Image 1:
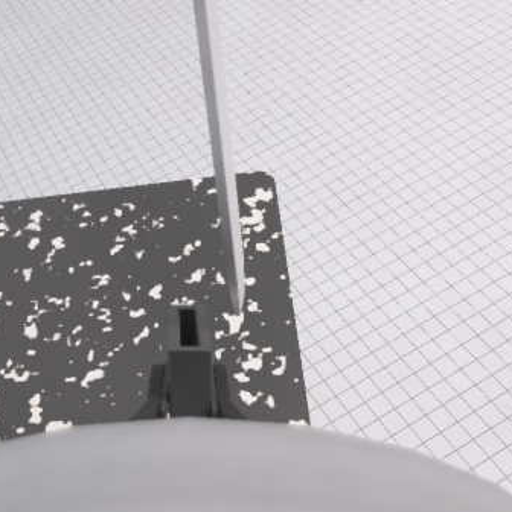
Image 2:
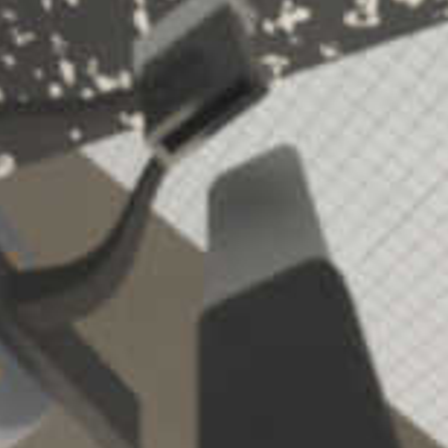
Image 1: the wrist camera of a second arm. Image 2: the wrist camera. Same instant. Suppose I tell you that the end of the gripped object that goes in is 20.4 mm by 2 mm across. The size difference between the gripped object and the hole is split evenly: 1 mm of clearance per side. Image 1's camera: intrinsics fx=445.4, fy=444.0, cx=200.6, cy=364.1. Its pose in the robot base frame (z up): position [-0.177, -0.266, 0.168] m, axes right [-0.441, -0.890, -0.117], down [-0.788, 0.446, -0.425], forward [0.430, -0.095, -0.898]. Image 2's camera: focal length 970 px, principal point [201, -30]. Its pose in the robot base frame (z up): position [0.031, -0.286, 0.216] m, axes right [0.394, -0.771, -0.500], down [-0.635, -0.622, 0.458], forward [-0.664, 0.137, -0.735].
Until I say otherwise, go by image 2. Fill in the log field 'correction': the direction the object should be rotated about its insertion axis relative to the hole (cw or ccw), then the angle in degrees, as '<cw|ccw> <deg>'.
ccw 11
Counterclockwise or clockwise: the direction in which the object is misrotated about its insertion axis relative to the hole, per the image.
clockwise
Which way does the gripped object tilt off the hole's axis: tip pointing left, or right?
Right
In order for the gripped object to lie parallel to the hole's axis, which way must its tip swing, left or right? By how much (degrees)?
2° left
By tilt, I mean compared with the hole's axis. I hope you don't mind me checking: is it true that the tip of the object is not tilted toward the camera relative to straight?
Yes
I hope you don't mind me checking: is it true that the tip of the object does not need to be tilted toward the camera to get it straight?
No
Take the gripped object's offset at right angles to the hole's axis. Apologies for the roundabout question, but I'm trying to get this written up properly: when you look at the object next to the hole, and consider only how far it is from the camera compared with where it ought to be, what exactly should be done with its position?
Move it closer to the camera
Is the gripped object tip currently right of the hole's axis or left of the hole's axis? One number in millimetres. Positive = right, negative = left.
7.1
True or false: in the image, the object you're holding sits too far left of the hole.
False
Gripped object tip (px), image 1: [240, 304]
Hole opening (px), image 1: [188, 324]
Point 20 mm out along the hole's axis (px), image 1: [188, 237]
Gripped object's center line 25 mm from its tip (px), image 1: [227, 191]
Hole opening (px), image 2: [206, 116]
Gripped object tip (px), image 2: [251, 160]
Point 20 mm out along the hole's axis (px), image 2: [214, 160]
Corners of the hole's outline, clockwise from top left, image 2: [158, 140], [242, 77], [254, 91], [170, 154]
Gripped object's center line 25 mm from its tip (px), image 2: [258, 205]
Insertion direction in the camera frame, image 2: [-0.07, -0.27, 0.96]
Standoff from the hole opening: 4.3 mm
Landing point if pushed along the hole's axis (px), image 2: [248, 151]
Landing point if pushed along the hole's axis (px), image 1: [239, 321]
